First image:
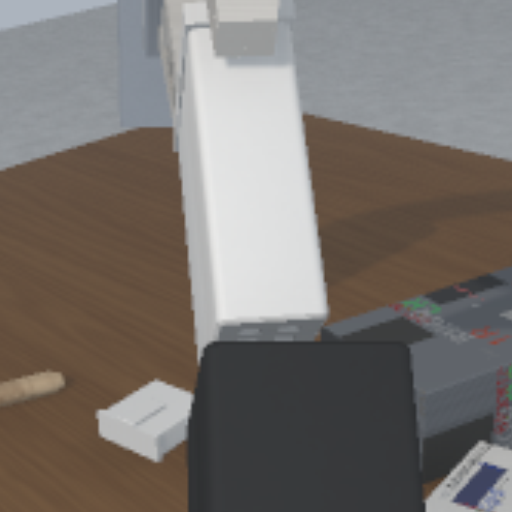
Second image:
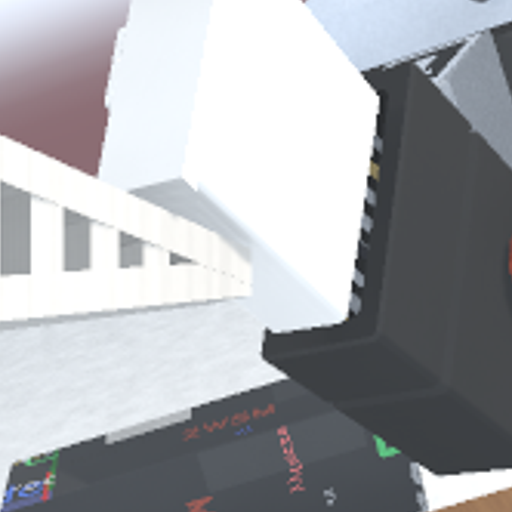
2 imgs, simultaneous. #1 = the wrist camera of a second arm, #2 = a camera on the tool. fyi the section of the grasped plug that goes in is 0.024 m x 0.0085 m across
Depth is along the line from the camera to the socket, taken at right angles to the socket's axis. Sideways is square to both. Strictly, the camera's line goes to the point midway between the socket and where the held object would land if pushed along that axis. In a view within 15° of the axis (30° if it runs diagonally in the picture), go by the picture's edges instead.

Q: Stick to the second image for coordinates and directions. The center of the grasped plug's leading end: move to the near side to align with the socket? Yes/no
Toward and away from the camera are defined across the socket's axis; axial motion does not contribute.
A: No

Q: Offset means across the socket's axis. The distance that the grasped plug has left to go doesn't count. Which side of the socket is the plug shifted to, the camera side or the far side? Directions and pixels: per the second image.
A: The camera side, 3 mm.

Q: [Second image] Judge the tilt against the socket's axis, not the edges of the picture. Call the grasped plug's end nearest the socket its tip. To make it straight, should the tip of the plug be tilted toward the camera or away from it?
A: The tip should be tilted 2° toward the camera.

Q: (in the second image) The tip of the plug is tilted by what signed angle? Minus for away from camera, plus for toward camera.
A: -2°
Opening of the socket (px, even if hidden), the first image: [281, 389]
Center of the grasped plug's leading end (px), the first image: [258, 358]
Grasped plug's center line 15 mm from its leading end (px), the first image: [239, 193]
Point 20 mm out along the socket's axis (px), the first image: [270, 165]
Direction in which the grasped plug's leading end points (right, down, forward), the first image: [0.06, 0.94, -0.34]
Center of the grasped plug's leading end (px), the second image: [326, 215]
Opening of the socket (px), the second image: [335, 210]
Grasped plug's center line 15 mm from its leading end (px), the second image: [242, 129]
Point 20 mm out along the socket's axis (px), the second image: [211, 103]
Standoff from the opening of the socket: 3 mm
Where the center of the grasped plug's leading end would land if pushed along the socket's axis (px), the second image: [344, 231]
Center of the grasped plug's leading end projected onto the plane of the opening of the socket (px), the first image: [259, 397]

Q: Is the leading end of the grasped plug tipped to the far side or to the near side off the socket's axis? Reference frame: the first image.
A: Far side
